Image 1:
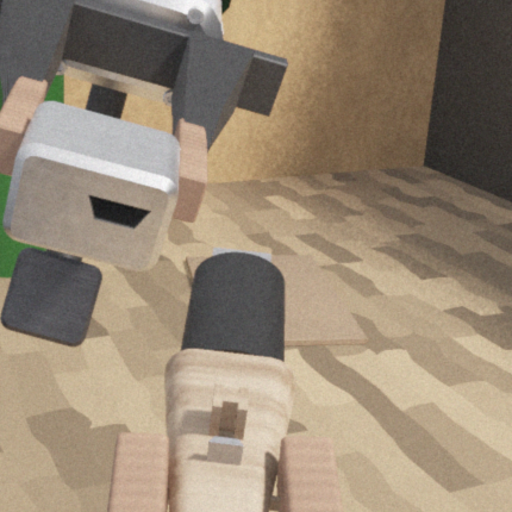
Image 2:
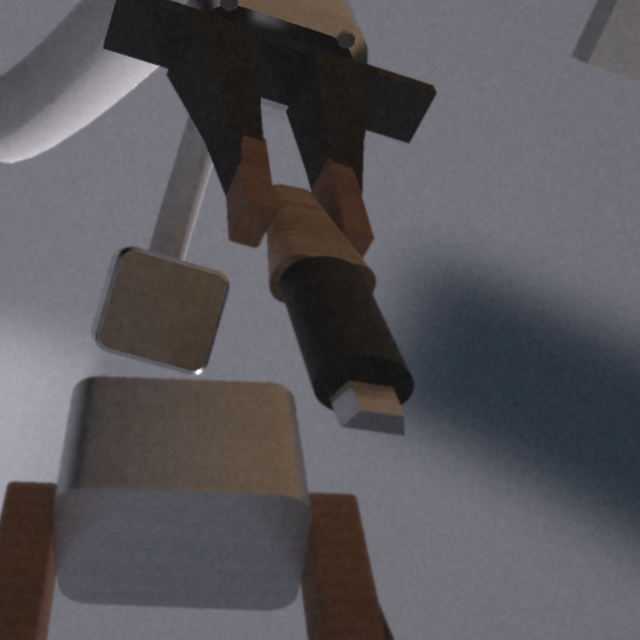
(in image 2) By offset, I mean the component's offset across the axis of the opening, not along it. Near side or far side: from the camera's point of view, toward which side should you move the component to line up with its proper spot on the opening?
Near side
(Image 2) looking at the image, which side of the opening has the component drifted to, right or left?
right
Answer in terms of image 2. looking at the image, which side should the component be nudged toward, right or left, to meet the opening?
left
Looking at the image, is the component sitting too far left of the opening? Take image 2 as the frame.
No
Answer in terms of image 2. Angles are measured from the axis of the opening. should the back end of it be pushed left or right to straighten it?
right
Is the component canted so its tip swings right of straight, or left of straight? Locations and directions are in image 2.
Right
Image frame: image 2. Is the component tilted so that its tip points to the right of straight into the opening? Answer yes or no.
yes
